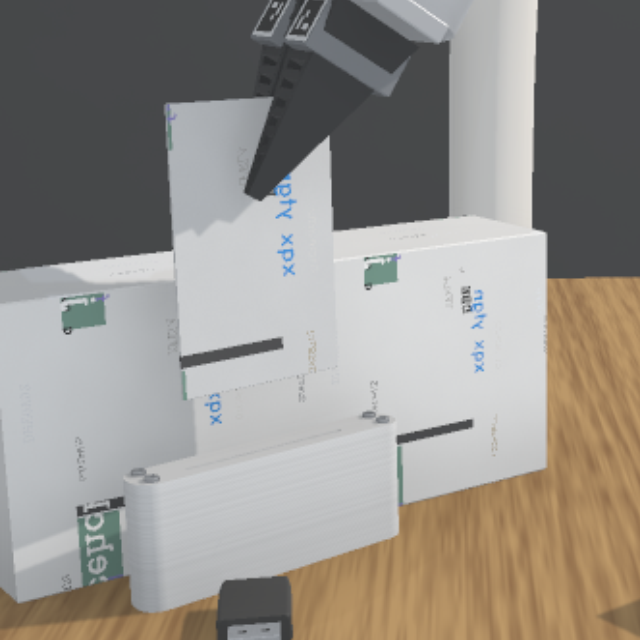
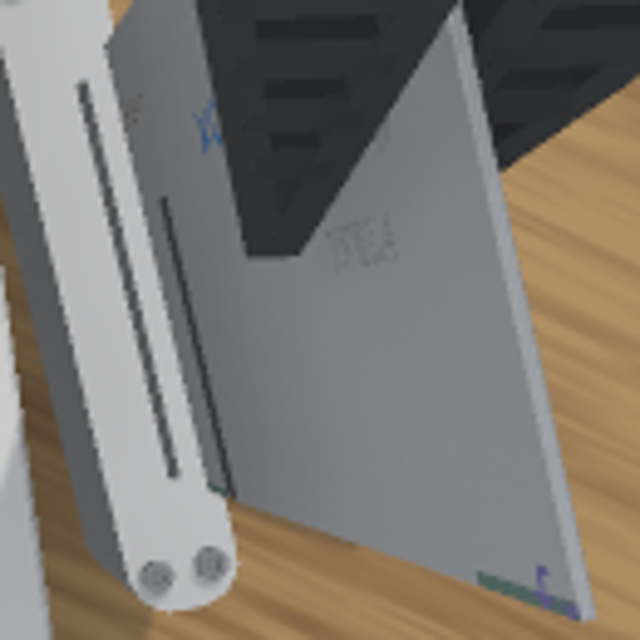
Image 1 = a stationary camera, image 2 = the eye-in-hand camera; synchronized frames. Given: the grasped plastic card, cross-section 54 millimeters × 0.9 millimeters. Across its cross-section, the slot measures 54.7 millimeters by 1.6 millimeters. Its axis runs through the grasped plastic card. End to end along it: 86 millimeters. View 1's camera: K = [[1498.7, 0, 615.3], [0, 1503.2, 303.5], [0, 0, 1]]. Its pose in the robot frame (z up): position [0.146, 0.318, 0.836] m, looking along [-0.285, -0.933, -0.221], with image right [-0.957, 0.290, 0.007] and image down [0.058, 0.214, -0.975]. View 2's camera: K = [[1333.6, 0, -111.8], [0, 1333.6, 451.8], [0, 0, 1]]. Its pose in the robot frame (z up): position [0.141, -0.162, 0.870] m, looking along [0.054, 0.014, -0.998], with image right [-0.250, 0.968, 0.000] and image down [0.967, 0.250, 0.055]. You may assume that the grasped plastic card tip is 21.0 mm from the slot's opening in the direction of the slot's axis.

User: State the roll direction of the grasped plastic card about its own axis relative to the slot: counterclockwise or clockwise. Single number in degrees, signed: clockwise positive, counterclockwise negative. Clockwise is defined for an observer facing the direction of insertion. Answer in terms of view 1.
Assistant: 0
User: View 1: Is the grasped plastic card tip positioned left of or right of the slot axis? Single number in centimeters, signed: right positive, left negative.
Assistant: 0.0
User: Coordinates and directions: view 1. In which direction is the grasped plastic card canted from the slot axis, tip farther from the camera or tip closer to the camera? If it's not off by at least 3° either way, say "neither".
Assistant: neither
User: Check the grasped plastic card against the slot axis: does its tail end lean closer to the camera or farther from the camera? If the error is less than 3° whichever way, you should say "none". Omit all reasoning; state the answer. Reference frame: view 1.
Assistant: none
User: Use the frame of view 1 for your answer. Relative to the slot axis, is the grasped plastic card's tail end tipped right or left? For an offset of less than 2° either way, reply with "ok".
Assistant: ok
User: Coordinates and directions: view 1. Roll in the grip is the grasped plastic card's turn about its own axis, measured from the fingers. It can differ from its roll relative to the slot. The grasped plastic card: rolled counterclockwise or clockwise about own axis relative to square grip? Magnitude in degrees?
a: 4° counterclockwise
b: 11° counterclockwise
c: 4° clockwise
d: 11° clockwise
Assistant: b
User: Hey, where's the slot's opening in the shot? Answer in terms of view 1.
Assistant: (266, 449)
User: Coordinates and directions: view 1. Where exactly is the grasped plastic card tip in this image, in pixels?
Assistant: (262, 383)
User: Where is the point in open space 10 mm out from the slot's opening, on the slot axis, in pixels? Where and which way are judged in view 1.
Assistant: (264, 417)
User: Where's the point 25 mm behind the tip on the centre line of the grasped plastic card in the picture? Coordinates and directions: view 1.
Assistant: (259, 302)
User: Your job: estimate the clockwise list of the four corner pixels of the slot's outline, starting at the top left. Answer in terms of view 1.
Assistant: (186, 468), (336, 430), (339, 431), (189, 469)
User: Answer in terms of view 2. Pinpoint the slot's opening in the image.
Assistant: (128, 282)
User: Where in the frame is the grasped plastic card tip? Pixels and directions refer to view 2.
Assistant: (160, 269)
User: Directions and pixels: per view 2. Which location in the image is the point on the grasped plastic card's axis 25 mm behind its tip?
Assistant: (211, 249)
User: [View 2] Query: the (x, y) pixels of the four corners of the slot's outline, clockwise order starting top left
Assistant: (76, 88), (88, 85), (179, 472), (168, 475)
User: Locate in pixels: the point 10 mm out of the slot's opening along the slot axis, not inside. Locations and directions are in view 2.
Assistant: (142, 276)
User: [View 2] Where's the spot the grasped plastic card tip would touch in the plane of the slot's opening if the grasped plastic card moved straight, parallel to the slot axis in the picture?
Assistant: (128, 282)
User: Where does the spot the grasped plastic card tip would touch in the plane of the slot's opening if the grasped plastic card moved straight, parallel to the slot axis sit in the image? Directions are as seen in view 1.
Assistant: (266, 448)
